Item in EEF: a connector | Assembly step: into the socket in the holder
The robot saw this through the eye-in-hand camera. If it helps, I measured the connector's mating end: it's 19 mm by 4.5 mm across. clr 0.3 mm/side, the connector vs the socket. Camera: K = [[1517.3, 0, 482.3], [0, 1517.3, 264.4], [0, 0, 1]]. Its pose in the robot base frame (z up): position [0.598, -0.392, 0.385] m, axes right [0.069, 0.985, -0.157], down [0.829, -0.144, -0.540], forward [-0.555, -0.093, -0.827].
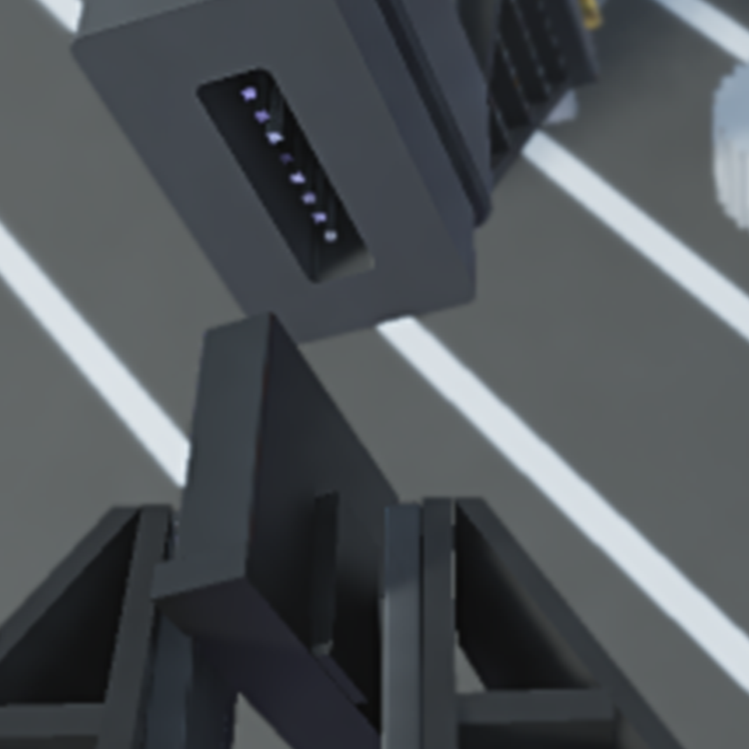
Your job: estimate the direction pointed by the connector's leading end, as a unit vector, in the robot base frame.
[-0.98, 0.00, -0.21]

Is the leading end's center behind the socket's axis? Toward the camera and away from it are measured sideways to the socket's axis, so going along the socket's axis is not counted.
yes

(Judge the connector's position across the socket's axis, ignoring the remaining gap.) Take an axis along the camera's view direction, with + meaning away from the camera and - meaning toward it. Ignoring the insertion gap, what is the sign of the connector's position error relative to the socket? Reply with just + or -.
+

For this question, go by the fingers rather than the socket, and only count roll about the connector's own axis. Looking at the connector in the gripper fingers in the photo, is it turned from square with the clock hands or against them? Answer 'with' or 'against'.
against

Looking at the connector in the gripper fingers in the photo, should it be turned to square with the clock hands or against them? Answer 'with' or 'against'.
with

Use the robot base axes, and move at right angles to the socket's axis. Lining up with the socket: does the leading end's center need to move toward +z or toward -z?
+z

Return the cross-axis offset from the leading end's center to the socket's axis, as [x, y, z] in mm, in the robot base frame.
[-0.5, -1.3, 2.9]

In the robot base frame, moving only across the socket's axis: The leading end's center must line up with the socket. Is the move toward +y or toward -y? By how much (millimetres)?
-y, 1 mm

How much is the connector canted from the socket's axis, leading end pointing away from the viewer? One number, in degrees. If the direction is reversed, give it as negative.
2

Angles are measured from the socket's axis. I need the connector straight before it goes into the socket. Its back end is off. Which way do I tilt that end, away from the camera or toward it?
Away from the camera.

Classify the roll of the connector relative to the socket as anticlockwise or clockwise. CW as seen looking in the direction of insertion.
anticlockwise

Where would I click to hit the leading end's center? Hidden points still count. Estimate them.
[307, 417]

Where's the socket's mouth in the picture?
[290, 183]

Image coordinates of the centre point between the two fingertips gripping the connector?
[309, 578]

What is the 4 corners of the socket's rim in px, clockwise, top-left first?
[191, 87], [267, 65], [378, 268], [311, 285]

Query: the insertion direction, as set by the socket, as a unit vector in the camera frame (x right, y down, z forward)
[-0.03, -0.72, 0.69]

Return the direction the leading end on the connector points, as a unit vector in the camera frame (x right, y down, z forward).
[-0.03, -0.69, 0.72]

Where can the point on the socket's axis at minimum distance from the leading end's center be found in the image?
[274, 390]
